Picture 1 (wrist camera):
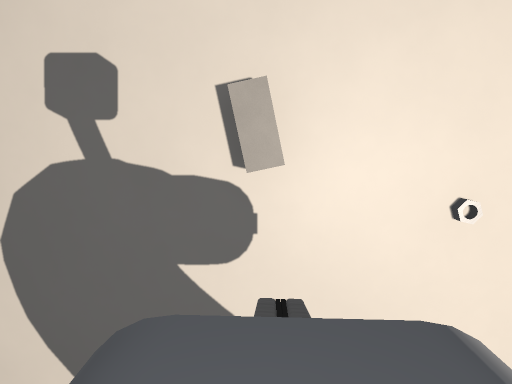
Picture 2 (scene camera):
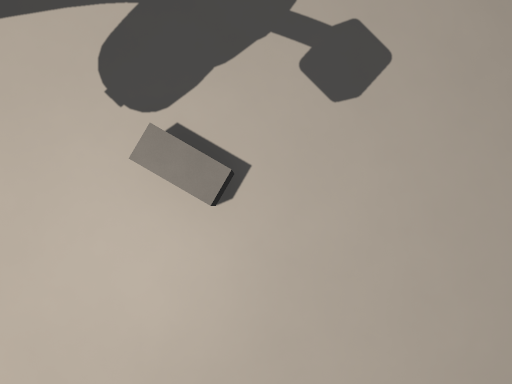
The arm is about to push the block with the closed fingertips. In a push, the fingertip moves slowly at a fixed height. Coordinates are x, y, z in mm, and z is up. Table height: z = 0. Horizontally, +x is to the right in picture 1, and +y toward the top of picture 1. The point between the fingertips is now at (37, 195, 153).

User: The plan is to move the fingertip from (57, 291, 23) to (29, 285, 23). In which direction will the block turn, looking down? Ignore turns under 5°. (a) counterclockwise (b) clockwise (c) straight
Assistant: c
